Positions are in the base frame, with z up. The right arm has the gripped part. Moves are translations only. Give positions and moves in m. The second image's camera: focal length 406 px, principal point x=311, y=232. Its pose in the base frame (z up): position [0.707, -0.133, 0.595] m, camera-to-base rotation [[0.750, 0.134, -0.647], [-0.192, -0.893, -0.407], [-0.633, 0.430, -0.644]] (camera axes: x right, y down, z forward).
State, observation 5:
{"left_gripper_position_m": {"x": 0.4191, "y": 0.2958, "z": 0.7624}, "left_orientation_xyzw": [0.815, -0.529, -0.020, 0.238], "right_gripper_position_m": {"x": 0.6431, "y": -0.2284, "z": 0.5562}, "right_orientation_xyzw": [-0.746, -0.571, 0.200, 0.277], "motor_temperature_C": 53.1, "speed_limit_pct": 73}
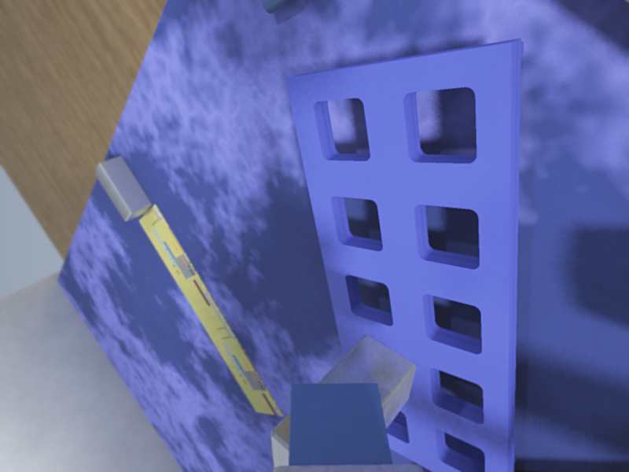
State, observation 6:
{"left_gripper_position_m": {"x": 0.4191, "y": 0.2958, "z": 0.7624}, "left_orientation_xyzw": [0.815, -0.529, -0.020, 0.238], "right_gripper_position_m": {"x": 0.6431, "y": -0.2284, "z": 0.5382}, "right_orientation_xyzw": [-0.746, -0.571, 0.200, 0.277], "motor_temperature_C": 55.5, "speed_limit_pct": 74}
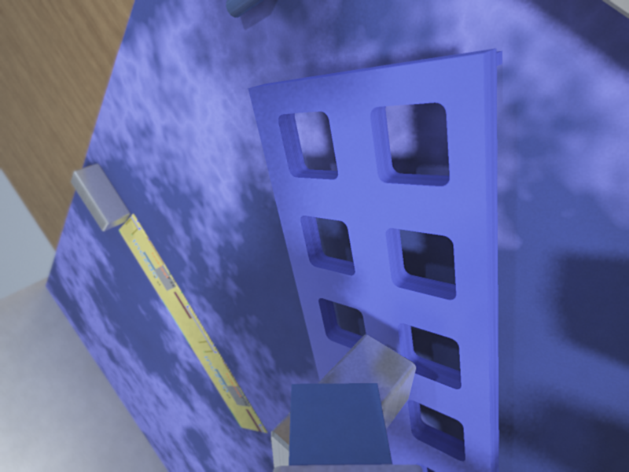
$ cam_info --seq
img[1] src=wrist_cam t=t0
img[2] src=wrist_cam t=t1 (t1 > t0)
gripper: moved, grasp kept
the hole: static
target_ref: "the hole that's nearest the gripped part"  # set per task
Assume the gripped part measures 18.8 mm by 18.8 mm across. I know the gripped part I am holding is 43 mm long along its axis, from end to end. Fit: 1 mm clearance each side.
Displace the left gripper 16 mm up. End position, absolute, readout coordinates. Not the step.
{"x": 0.4191, "y": 0.2958, "z": 0.7784}
